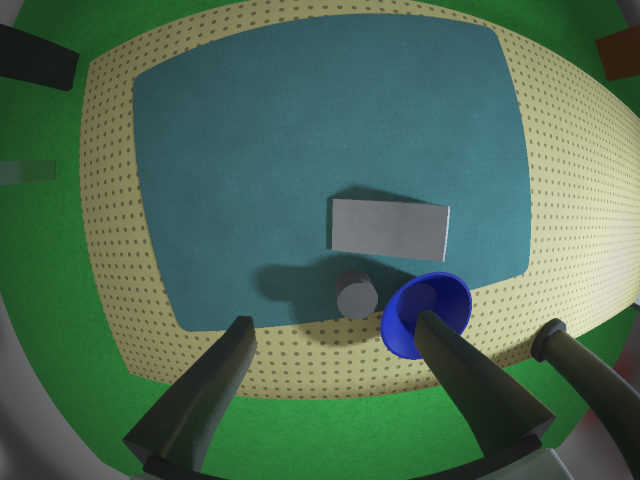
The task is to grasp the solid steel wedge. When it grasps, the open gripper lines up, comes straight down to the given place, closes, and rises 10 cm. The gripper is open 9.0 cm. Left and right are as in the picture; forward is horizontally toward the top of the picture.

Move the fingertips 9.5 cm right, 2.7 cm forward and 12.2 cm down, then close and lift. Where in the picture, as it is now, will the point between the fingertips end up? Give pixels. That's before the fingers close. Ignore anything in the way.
[421, 238]

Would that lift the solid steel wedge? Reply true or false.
false
